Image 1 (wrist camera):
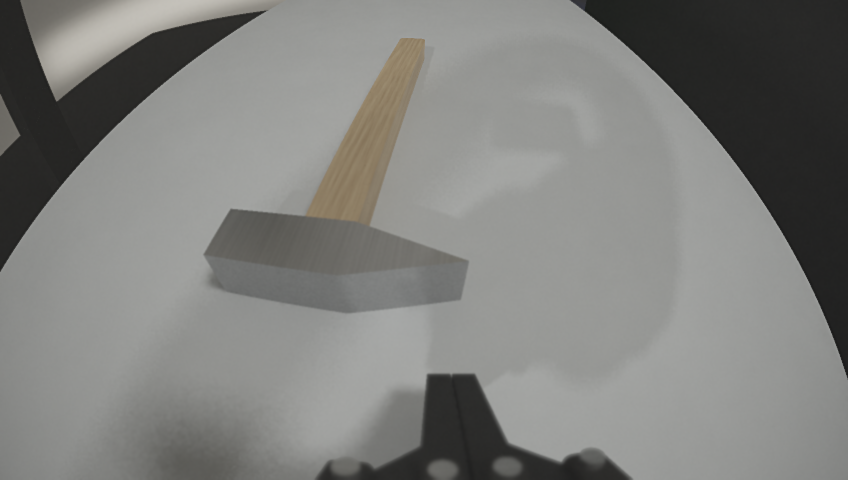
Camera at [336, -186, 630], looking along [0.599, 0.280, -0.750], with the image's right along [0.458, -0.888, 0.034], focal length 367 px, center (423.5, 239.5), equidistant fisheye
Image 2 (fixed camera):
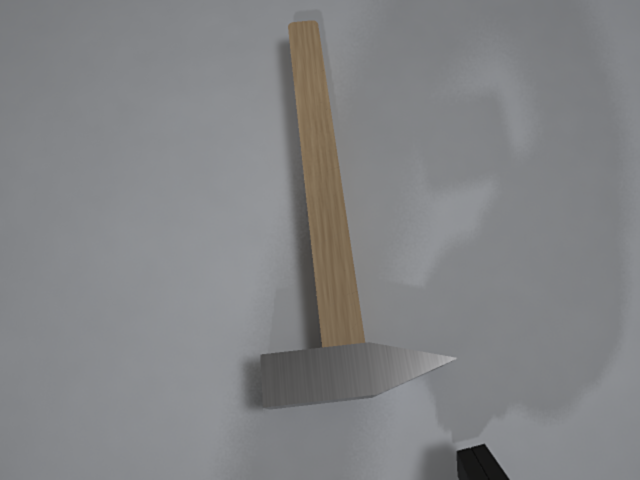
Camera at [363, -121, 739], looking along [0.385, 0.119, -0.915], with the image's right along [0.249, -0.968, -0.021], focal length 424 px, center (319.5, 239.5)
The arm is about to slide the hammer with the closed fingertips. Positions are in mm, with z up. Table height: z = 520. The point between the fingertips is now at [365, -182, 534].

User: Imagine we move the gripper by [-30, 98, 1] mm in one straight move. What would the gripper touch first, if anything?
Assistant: Nothing

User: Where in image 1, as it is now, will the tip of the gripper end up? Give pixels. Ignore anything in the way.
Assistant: [150, 315]

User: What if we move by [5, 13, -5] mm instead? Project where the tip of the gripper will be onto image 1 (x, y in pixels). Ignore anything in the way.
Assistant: [414, 370]

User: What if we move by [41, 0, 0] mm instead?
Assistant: [503, 289]
